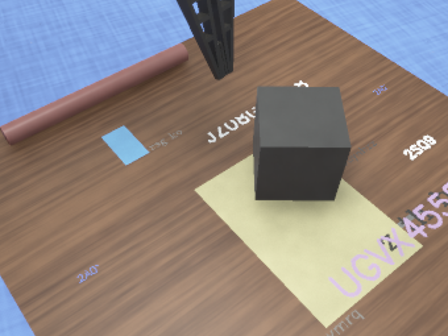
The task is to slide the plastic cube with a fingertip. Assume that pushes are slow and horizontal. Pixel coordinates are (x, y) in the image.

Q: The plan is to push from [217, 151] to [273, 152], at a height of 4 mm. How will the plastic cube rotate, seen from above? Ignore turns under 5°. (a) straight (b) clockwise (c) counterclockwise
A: b

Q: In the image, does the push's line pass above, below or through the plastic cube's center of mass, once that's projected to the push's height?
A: Above it

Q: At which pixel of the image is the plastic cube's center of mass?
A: [296, 144]

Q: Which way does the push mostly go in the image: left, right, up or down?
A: right
